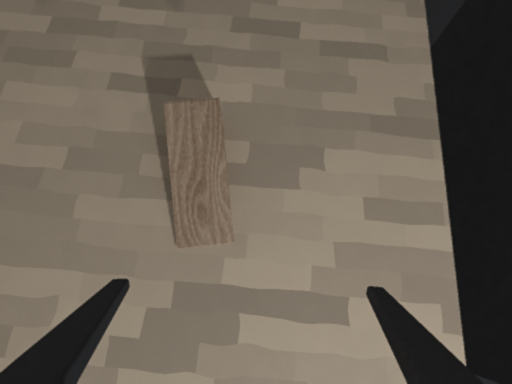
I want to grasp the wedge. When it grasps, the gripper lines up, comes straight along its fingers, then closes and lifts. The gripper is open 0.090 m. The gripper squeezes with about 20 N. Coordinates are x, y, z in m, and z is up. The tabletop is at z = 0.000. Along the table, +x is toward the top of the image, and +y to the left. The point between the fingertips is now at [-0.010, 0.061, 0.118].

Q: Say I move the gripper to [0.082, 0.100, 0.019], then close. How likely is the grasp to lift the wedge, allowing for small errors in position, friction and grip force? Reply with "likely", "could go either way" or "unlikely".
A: could go either way
